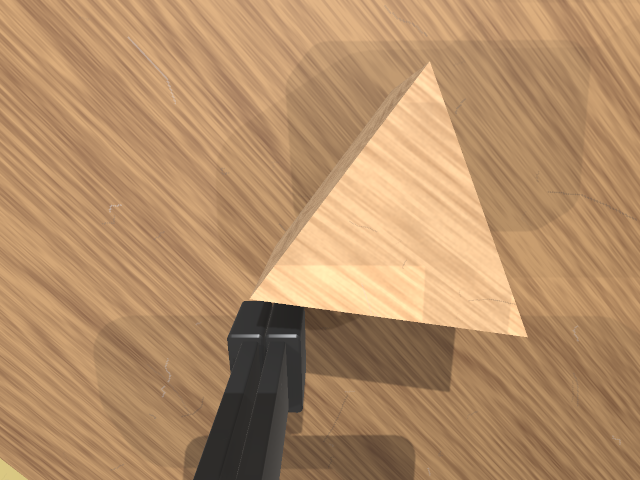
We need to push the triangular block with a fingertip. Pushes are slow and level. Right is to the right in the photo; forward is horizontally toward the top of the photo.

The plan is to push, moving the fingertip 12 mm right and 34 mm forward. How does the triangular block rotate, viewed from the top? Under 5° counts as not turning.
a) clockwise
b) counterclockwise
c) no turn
a

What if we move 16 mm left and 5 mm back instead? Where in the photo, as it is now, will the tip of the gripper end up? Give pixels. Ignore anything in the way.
(216, 351)

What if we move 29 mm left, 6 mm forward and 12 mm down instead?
(181, 297)

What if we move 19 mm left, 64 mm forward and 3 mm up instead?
(180, 81)
